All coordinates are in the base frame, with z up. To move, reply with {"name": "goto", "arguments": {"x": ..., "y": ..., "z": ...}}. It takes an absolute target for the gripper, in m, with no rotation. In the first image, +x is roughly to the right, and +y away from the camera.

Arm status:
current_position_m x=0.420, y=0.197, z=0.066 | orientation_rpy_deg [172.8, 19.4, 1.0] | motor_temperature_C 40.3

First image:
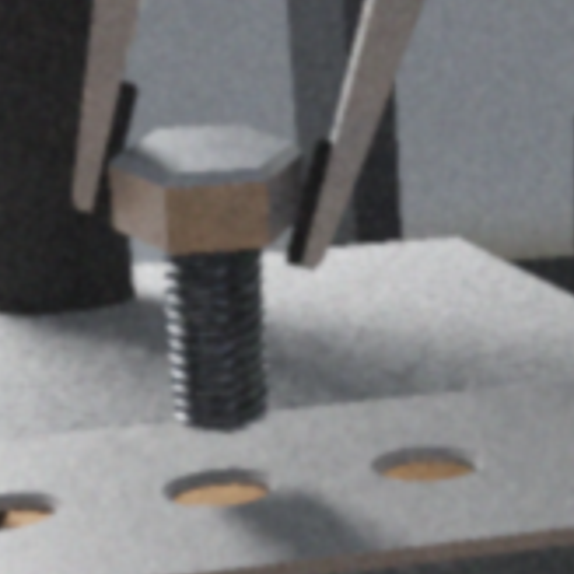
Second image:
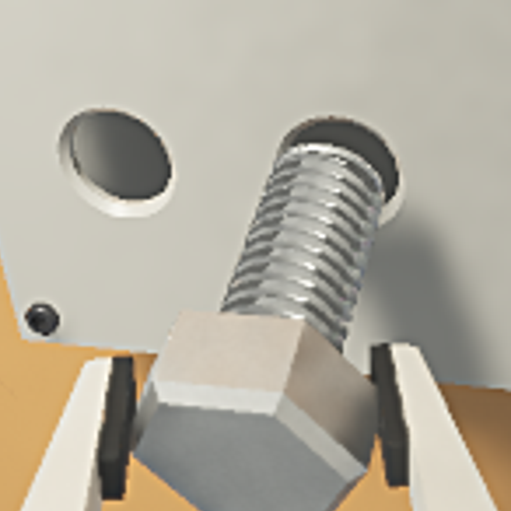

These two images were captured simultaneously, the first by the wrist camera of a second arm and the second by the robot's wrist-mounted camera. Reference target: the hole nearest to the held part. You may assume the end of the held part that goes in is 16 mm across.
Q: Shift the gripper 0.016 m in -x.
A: {"name": "goto", "arguments": {"x": 0.404, "y": 0.197, "z": 0.066}}
